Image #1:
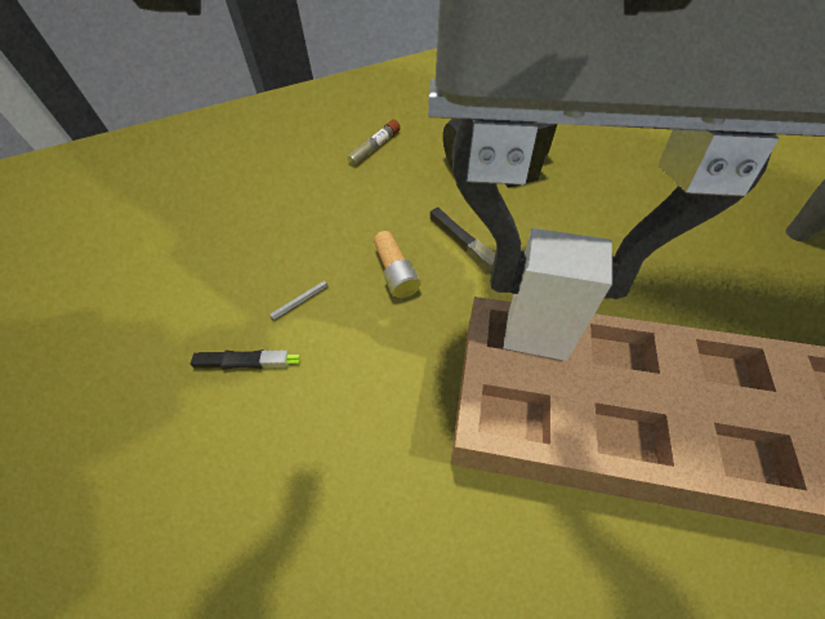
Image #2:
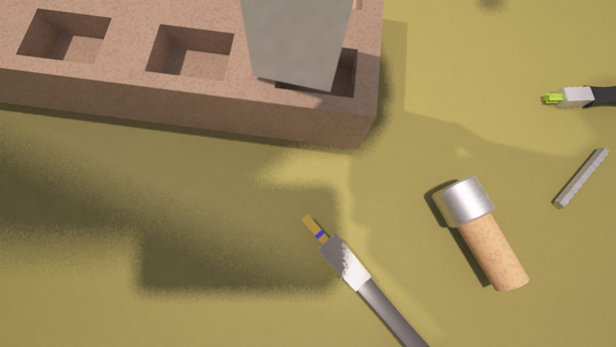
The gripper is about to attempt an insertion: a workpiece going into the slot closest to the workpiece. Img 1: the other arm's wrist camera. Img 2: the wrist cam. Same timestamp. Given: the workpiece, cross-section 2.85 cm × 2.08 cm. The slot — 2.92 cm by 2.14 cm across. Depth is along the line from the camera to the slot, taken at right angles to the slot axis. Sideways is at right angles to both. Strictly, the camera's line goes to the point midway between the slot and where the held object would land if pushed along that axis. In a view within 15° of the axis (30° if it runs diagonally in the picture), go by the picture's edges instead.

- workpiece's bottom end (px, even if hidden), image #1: x=536, y=336
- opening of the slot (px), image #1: x=519, y=332
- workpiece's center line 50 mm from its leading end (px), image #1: x=563, y=268
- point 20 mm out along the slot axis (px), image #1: x=528, y=309
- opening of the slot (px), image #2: x=317, y=68
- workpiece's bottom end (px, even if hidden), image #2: x=297, y=61
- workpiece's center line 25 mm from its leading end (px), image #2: x=300, y=6
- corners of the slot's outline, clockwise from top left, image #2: x=283, y=39, x=358, y=49, x=353, y=98, x=274, y=88
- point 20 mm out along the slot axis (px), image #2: x=321, y=27
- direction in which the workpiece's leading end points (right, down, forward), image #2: [-0.07, 0.27, 0.96]
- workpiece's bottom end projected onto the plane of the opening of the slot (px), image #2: x=297, y=62
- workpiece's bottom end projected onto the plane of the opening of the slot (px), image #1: x=535, y=337
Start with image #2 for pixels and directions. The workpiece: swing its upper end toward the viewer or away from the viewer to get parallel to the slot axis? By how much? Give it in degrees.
away, 0.5°
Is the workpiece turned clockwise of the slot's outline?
Yes.
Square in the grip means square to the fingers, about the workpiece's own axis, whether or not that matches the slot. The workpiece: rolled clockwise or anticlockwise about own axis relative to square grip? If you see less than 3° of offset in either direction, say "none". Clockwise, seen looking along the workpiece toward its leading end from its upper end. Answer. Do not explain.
clockwise
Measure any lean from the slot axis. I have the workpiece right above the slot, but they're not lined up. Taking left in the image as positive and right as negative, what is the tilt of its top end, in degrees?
-2.1°
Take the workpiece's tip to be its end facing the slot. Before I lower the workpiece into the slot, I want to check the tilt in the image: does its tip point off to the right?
No
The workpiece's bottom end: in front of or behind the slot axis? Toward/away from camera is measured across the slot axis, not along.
behind
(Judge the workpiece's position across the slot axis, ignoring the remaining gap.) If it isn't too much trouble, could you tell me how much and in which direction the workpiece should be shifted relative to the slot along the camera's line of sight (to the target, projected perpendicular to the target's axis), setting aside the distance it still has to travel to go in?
1.9 mm toward the camera
